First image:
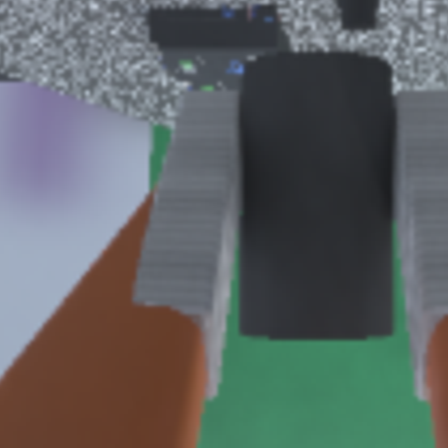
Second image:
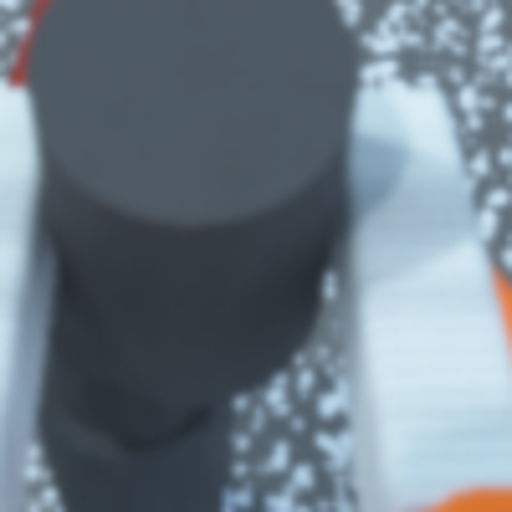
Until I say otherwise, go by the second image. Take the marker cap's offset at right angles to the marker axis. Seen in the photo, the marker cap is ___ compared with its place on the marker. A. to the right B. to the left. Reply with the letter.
A

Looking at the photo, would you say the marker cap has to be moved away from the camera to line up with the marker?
Yes

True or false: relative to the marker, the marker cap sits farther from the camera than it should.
False

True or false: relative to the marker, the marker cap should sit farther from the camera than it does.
True
